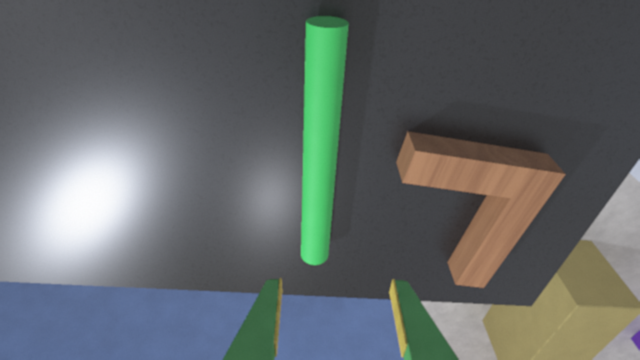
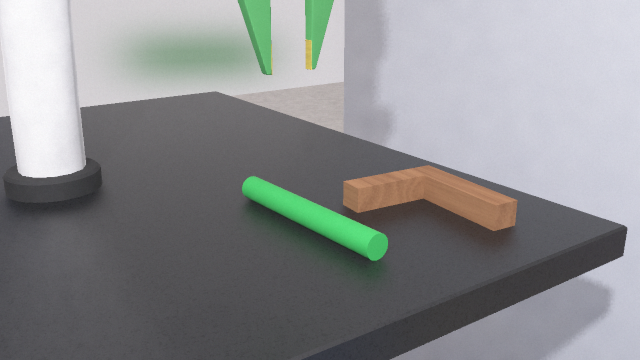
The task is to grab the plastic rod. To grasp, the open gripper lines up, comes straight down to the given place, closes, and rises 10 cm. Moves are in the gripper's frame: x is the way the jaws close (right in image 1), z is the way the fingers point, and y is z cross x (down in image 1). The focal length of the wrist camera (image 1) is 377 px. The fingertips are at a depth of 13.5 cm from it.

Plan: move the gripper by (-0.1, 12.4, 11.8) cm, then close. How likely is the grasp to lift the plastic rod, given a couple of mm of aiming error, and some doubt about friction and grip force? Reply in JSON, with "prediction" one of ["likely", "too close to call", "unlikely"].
{"prediction": "unlikely"}

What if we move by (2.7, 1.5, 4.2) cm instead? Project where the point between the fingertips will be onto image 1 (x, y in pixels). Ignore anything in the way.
(388, 231)

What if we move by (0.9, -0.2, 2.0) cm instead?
(357, 240)

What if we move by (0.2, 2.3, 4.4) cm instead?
(333, 239)

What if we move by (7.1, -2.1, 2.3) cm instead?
(524, 201)
